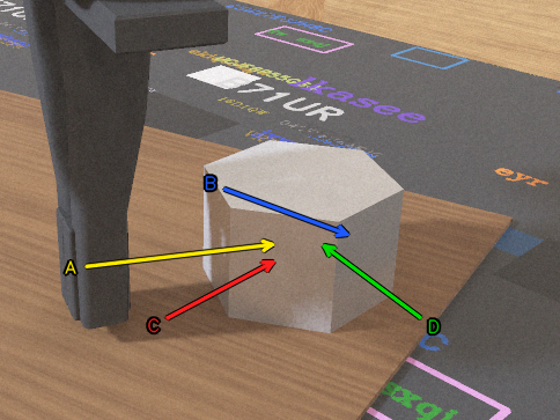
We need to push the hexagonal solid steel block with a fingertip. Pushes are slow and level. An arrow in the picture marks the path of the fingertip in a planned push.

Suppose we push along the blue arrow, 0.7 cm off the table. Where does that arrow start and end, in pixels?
From [224, 189] to [346, 234]

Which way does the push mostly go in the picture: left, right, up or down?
right

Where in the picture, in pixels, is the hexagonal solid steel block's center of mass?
[298, 230]

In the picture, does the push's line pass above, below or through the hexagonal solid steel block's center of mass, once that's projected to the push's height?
Above it

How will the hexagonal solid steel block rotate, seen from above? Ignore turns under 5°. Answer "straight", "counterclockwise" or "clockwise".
clockwise
